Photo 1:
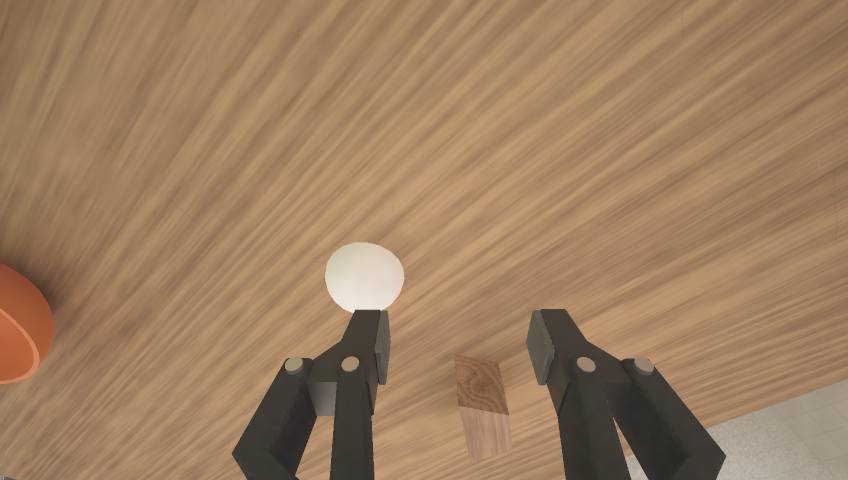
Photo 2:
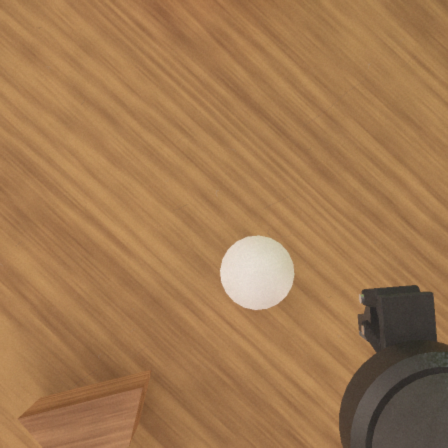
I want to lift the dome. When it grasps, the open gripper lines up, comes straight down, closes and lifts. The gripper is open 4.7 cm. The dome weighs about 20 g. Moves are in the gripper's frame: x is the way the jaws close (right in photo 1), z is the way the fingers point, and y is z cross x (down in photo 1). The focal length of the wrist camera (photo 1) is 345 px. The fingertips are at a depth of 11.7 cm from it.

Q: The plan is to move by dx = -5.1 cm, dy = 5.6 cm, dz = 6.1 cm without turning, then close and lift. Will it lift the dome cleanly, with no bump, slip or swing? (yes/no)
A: no

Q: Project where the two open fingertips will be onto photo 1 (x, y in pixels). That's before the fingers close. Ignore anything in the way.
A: (317, 314) and (398, 314)
